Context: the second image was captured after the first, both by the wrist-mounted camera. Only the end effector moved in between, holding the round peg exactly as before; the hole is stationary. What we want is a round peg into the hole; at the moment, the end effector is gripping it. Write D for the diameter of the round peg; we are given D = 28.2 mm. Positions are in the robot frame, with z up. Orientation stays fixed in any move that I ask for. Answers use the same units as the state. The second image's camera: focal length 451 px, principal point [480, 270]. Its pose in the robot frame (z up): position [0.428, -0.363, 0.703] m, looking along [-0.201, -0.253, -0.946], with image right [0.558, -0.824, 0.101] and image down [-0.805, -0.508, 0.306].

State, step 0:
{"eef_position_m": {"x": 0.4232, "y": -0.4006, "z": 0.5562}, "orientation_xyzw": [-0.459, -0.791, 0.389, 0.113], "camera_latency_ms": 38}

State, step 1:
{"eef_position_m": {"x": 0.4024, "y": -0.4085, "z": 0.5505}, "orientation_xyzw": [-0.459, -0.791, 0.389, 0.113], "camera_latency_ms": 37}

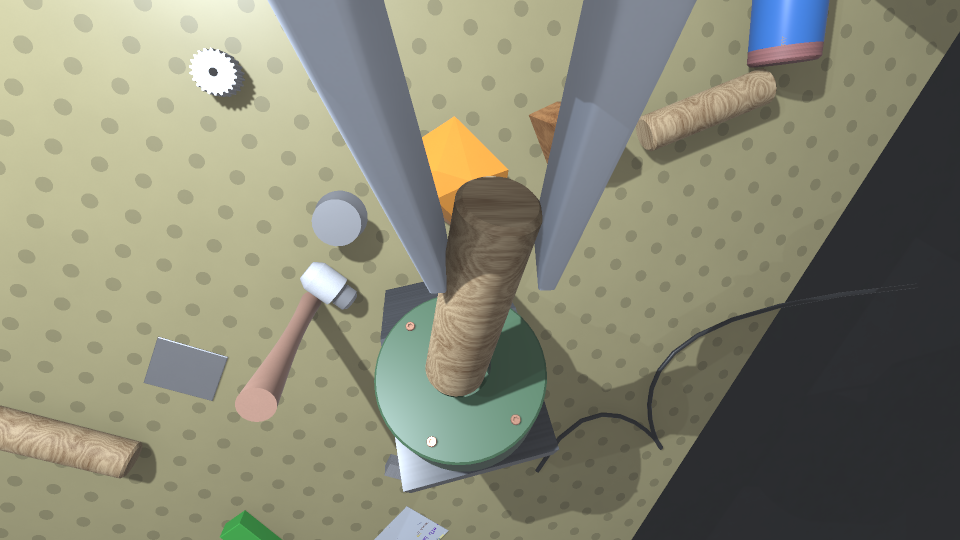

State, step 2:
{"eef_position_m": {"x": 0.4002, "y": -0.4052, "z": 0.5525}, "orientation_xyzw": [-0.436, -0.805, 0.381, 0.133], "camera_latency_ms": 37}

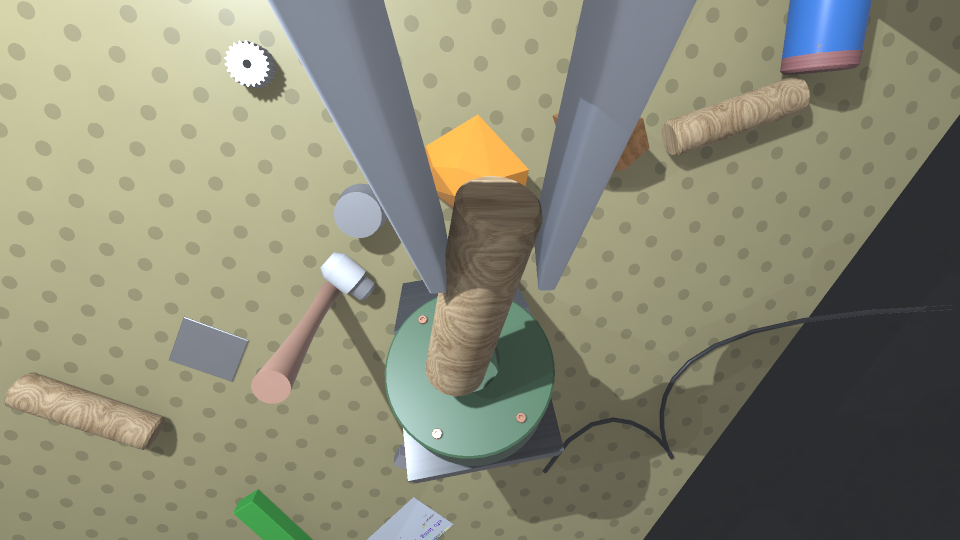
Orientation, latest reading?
[-0.436, -0.805, 0.381, 0.133]
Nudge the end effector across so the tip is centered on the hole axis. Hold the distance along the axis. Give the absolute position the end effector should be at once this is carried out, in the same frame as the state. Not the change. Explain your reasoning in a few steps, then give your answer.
Now at {"x": 0.4002, "y": -0.4052, "z": 0.5525}
Move by {"x": 0.0089, "y": -0.0009, "z": -0.0062}
x: 0.4002 + 0.0089 = 0.4091
y: -0.4052 - 0.0009 = -0.4061
z: 0.5525 - 0.0062 = 0.5463
Answer: {"x": 0.4091, "y": -0.4061, "z": 0.5463}
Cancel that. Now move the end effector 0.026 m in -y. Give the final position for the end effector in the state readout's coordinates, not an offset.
{"x": 0.4002, "y": -0.4312, "z": 0.5525}
